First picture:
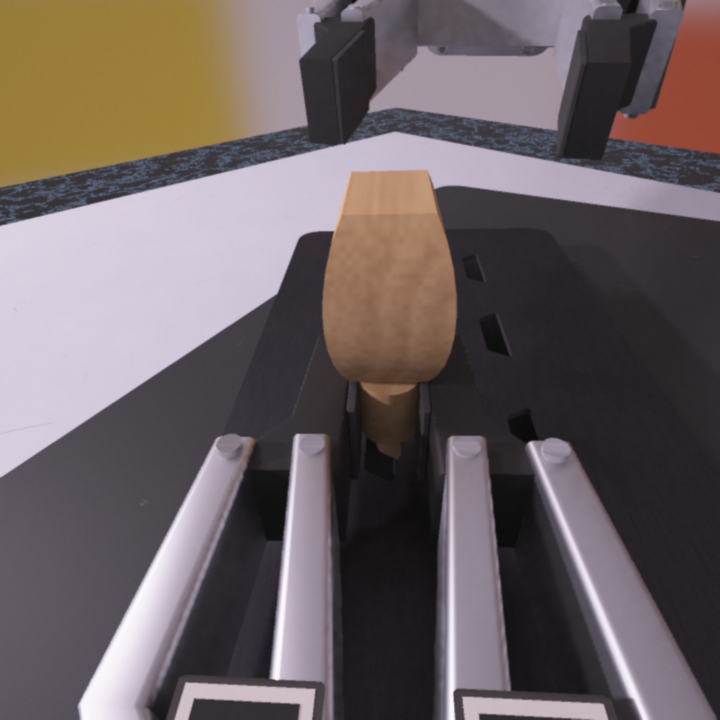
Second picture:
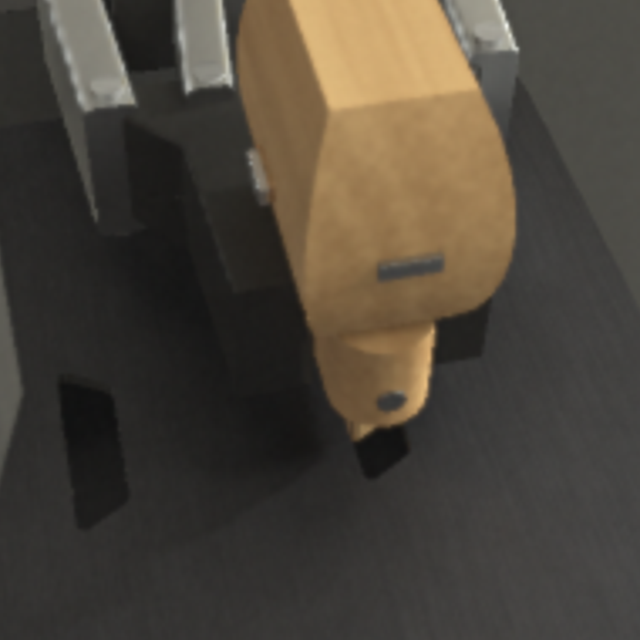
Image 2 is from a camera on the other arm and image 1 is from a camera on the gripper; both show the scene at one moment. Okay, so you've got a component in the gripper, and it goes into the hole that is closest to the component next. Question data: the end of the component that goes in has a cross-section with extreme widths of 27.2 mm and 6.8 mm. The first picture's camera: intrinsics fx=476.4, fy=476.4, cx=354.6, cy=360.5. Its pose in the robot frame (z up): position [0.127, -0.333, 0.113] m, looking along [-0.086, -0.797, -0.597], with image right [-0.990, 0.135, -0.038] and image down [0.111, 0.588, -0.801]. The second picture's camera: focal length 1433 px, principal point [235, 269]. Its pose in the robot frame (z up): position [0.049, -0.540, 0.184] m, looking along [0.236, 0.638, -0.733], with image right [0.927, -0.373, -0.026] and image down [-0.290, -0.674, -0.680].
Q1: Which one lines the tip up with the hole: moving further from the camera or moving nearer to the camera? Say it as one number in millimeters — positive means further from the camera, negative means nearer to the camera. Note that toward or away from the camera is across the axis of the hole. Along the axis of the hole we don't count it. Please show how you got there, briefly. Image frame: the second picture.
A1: The second picture: tip at [352, 382], hole at [367, 398]
The first picture: tip at [388, 429], hole at [379, 440]
Let g be the gap along the axis, d the offset away from the second picture's camera, and s the offset to the right in the second picture
s ≈ -2.4 mm
In the second picture it looks 2.2 mm out along the axis: 0.61 g + 0.79 d + 0.01 s = 2.2
In the first picture it looks 2.9 mm out along the axis: 0.69 g - 0.69 d + 0.23 s = 2.9
Solving: g = 4.4 mm, d = -0.6 mm
So: 0.6
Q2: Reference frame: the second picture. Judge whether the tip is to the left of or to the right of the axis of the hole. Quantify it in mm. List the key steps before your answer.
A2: Tip at [352, 382], hole at [367, 398]
Gap along the axis ≈ 4.4 mm
Pushed straight in, it lands at [351, 400]
Its miss has a component of 16.4 px to the left
Scale that way ≈ 6.81 px/mm
Offset = 16.4 / 6.81 = 2.4 mm
So: Left, 2.4 mm
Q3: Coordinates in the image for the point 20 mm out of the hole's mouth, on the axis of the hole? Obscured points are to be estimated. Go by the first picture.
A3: [379, 385]
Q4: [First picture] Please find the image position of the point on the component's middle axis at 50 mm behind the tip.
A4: [388, 260]
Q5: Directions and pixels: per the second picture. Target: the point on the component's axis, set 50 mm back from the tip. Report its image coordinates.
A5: [367, 122]
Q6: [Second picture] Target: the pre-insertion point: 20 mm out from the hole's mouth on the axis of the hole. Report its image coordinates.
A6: [373, 309]
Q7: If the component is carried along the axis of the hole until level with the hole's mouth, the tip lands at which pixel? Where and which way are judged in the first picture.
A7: [388, 441]
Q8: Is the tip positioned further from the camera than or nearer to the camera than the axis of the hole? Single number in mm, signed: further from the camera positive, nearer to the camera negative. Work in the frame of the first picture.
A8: -0.1
